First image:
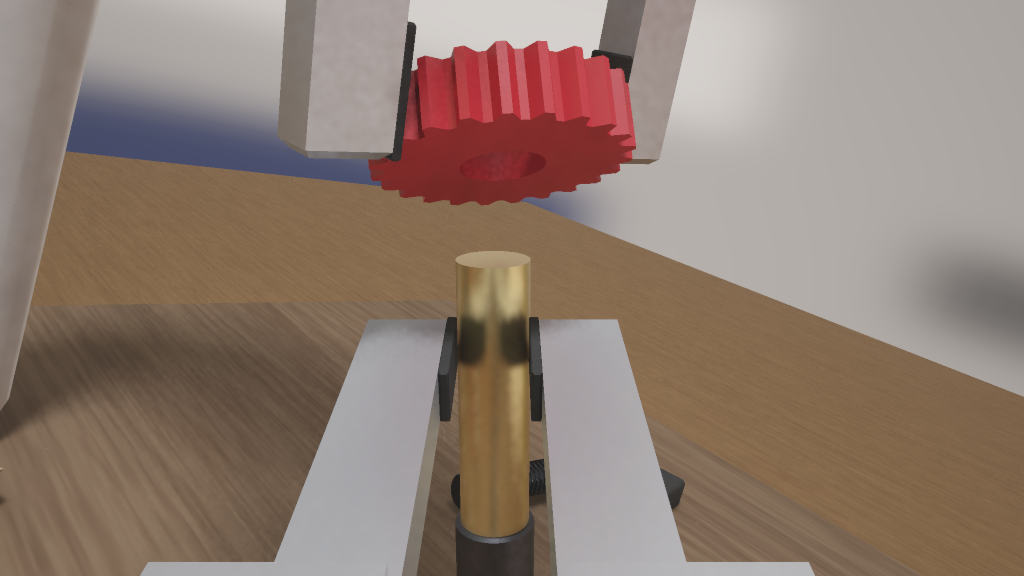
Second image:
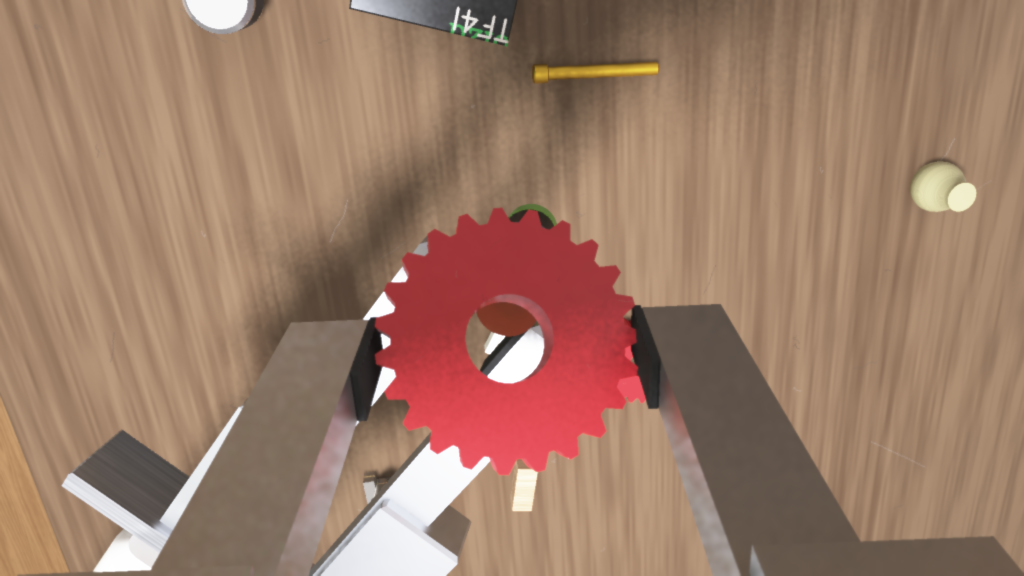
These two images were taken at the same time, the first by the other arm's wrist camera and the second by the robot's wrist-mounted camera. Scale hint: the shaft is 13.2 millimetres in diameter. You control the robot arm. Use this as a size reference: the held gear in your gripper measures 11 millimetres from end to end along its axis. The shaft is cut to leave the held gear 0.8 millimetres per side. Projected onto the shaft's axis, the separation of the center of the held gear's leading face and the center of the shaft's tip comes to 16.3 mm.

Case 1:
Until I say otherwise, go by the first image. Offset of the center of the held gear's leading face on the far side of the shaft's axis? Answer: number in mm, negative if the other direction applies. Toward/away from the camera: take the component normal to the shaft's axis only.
-1
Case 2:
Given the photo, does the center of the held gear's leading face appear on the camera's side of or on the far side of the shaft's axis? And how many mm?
camera's side, 1 mm
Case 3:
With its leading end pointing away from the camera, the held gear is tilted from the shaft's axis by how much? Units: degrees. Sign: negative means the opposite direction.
-25.7
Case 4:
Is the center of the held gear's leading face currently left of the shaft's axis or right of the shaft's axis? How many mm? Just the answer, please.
right, 2 mm
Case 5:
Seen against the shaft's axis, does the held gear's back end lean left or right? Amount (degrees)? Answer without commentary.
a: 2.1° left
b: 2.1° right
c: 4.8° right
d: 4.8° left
d
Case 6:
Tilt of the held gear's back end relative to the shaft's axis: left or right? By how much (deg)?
left, 4.8°
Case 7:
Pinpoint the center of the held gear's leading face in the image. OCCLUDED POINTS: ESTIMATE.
(503, 166)
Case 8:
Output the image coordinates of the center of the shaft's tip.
(493, 259)
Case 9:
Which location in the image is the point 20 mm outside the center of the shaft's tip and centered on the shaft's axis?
(492, 143)
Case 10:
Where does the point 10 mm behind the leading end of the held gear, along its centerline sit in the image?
(497, 110)
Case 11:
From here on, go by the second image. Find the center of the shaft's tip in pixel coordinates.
(507, 305)
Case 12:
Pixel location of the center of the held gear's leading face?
(503, 342)
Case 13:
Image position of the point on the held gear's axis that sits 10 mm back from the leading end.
(509, 338)
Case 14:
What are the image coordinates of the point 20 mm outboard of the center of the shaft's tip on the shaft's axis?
(497, 338)
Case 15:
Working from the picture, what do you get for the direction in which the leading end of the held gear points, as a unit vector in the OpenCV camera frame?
[-0.11, 0.14, 0.98]
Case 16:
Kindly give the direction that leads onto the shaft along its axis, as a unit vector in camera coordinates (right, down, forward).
[0.09, -0.27, 0.96]
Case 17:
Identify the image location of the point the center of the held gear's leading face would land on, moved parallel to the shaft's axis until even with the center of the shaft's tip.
(511, 315)
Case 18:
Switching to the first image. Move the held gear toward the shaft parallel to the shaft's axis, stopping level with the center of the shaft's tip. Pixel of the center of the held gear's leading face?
(503, 260)
